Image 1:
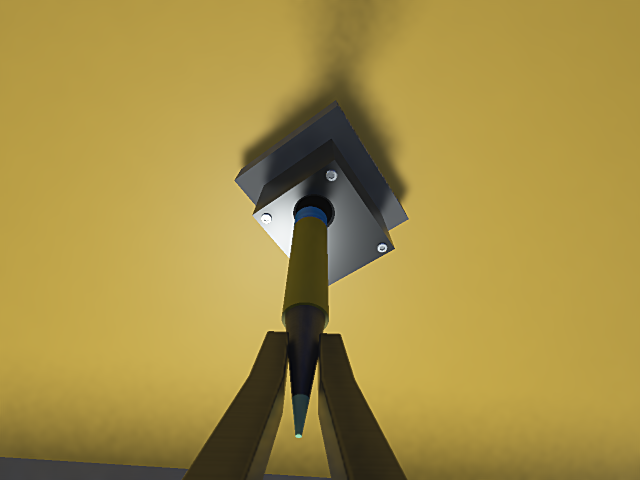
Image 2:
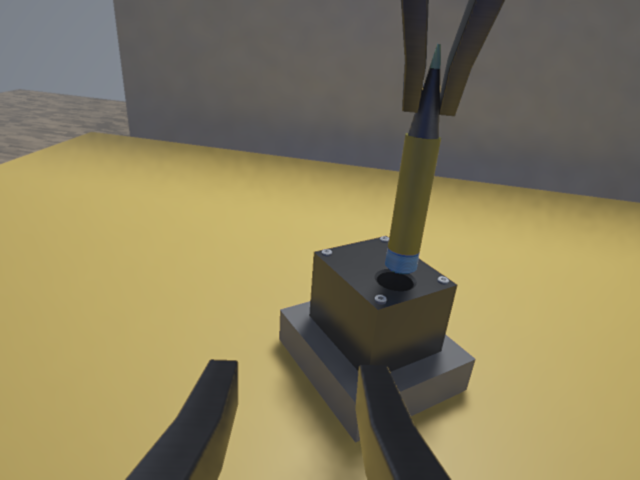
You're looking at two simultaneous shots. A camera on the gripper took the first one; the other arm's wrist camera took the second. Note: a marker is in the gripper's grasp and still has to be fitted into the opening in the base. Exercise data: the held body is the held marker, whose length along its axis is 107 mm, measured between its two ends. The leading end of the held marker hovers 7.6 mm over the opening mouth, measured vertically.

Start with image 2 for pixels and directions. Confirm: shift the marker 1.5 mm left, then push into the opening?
No. Swing the marker's tail end 5° to the near side, pivoting on its leading end. Then make that move, and push it straight in.
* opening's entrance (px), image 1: (314, 213)
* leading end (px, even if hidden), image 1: (310, 219)
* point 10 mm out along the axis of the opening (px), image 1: (313, 222)
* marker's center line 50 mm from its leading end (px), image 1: (307, 285)
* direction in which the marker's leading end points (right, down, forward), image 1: [0.01, -0.56, 0.83]
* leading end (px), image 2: (400, 267)
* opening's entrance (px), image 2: (395, 279)
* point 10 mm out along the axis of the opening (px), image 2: (398, 263)
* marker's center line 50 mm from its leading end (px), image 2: (416, 173)
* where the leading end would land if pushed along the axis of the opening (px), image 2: (398, 279)
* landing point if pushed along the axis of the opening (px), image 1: (311, 213)
